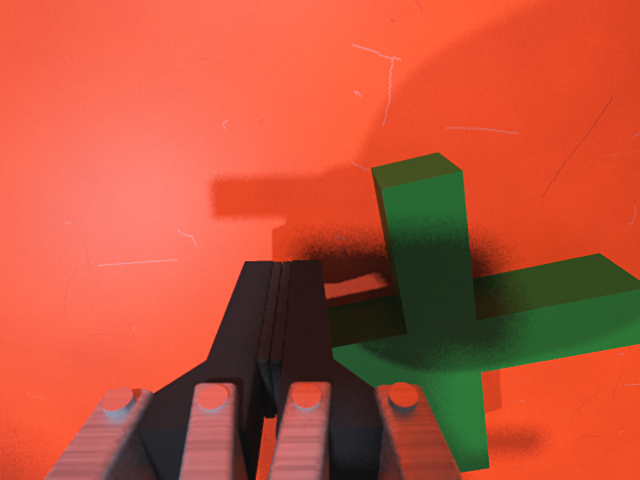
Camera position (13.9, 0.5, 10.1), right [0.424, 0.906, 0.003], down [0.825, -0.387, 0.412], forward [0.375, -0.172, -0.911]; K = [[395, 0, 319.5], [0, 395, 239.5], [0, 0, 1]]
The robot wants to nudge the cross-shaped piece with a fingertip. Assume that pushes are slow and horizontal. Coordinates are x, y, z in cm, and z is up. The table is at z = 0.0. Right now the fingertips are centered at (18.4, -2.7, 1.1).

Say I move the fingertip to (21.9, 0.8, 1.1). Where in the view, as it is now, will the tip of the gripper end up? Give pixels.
(451, 337)

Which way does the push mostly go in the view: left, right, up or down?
right

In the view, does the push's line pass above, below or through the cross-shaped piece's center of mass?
Through it

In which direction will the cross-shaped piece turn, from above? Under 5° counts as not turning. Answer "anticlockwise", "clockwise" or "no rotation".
no rotation

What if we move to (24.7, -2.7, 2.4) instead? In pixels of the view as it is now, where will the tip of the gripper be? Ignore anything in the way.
(377, 477)
